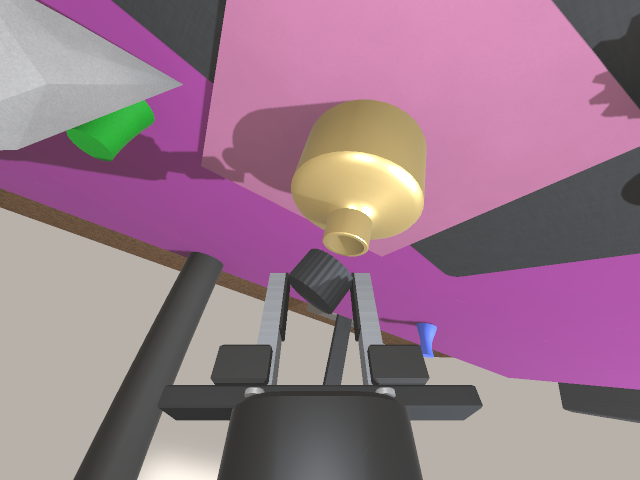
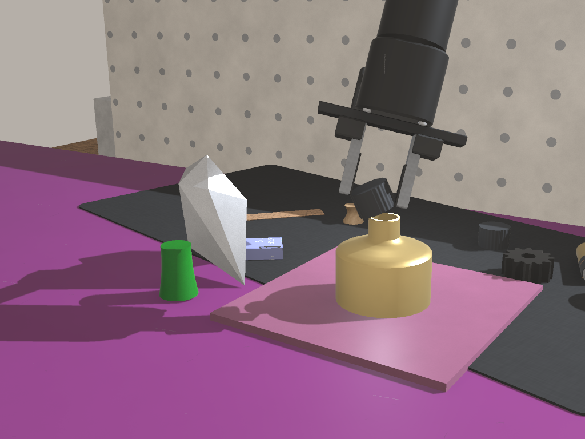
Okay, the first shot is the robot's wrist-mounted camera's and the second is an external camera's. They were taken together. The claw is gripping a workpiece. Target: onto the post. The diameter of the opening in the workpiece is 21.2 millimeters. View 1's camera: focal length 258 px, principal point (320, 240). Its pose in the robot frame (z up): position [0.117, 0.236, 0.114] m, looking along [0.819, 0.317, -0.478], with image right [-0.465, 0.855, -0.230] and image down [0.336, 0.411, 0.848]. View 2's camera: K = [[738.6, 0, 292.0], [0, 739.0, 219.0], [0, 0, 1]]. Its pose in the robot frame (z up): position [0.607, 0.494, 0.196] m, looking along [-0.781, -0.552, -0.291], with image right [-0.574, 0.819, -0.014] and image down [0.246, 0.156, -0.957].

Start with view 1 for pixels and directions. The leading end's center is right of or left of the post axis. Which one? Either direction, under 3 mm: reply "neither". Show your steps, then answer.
Leading end at (330, 267), post at (344, 245)
Gap along the axis ≈ 7.3 mm
Pushed straight on, it lands at (334, 253)
Its miss has a component of 8.6 px left
Scale that way ≈ 2.23 px/mm
Offset = 8.6 / 2.23 = 3.9 mm
So: Left
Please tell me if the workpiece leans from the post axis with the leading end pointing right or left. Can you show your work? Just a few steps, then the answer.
Leading end at (330, 267)
10 mm back along its center line: (317, 284)
If it were straight, that would be at (326, 288)
The difference has a component of 9.3 px left
At about 2.29 px/mm, that's 9.3 / 2.29 = 4.1 mm
Its rear end leans asin(4.1 / 10) = 24° that way, so its leading end points right
So: Right
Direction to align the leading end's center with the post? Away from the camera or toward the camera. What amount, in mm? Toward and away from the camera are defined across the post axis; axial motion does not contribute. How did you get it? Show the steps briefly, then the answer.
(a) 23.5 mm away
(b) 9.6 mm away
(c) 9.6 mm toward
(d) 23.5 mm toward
View 1: leading end at (330, 267), post at (344, 245)
View 2: leading end at (378, 209), post at (384, 216)
Let g be the gap along the axis, d the offset away from view 1's camera, and s the offset to the right in view 1
s ≈ -3.9 mm
In view 1 it looks 11.0 mm out along the axis: 0.88 g + 0.48 d + 0.01 s = 11.0
In view 2 it looks 4.3 mm out along the axis: 0.96 g - 0.29 d - 0.01 s = 4.3
Solving: g = 7.3 mm, d = 9.6 mm
So: c
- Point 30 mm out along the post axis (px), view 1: (330, 313)
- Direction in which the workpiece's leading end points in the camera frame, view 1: [0.61, -0.69, 0.39]
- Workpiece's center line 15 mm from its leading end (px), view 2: (368, 188)
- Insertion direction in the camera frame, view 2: [0.01, 0.96, 0.29]
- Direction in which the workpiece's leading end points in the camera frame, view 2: [0.42, 0.88, 0.22]
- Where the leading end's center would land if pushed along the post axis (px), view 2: (377, 221)
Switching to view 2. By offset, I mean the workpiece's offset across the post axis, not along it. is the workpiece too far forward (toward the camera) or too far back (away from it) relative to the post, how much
too far forward, 9.6 mm
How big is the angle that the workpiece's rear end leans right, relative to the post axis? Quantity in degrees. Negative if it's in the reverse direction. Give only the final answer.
-24
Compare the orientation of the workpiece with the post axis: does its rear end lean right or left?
Left
